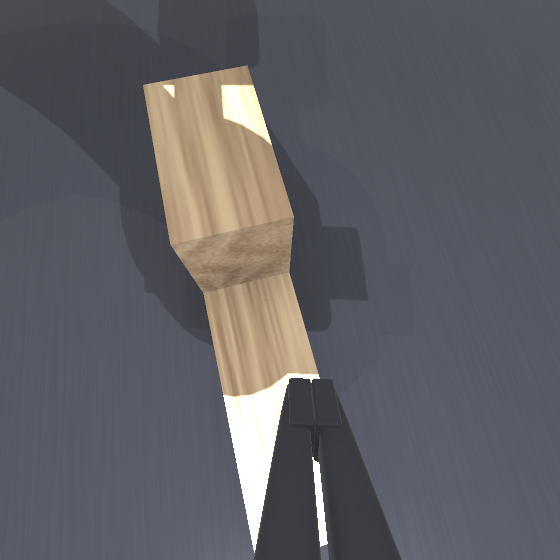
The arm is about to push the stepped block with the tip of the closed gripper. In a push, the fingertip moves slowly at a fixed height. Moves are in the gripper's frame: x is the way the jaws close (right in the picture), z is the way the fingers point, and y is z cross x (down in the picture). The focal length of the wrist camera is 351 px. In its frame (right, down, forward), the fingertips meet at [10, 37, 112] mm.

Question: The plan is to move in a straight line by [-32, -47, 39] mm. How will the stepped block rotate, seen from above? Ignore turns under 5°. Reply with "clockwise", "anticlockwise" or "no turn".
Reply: no turn
